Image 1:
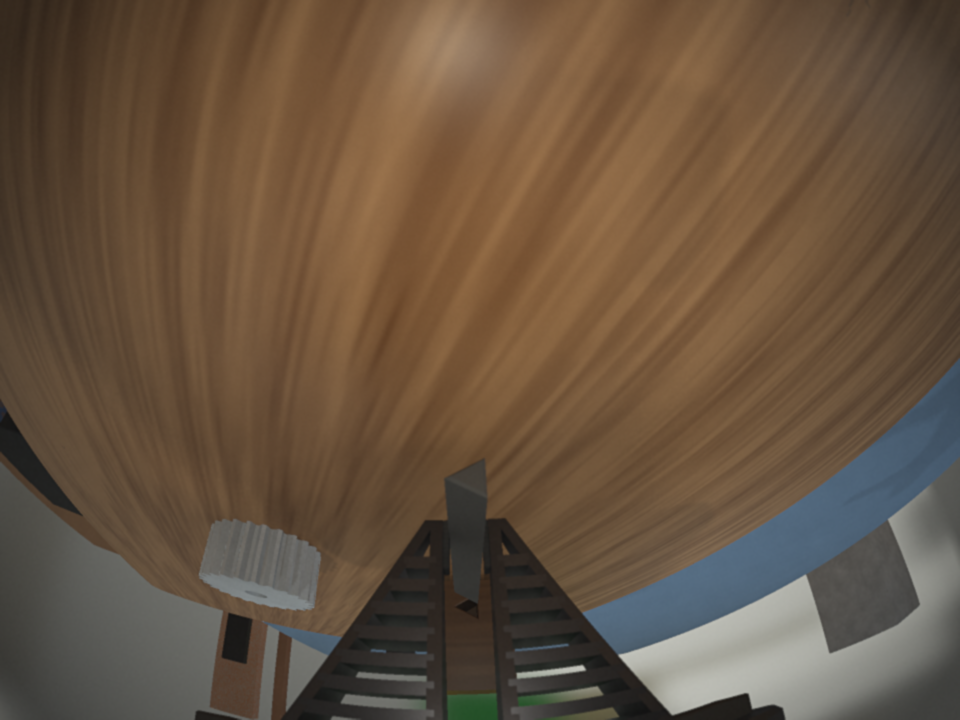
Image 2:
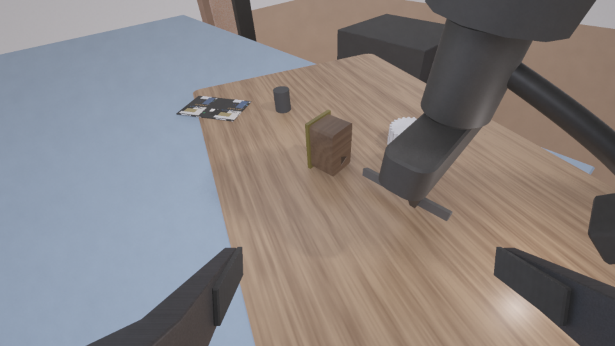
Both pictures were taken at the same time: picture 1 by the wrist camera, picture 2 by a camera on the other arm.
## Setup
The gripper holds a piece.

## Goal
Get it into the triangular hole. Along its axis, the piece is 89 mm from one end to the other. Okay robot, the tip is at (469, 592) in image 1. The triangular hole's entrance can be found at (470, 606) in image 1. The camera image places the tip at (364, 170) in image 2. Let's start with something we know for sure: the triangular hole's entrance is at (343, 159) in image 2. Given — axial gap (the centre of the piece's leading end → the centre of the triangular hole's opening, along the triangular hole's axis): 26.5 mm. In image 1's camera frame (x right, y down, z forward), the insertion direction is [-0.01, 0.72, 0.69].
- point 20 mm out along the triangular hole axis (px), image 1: (469, 596)
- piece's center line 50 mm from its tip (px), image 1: (470, 546)
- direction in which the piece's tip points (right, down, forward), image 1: [-0.03, 0.75, 0.66]
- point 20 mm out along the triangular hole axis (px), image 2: (358, 167)
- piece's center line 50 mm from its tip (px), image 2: (408, 193)
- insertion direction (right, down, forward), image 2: [-0.74, -0.41, 0.53]
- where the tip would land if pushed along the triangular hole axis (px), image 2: (343, 160)
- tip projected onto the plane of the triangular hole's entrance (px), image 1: (470, 605)
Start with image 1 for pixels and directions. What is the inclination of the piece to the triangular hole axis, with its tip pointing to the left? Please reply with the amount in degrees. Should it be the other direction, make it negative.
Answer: 1
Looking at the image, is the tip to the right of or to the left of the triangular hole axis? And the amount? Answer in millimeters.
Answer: 0 mm
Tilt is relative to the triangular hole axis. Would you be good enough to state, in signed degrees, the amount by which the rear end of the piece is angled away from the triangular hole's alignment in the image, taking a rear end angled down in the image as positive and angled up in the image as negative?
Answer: -2°
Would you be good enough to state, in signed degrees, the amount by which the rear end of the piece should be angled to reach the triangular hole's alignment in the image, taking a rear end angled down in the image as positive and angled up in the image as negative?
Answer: +2°
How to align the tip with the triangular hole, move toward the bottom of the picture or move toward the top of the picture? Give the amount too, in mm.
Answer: 0 mm
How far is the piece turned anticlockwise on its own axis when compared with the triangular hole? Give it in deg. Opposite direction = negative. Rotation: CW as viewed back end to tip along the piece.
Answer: 0
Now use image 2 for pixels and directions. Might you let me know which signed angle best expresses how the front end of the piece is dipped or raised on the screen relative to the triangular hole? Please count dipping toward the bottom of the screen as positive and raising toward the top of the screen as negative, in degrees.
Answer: -2°
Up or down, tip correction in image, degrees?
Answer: Down 2°
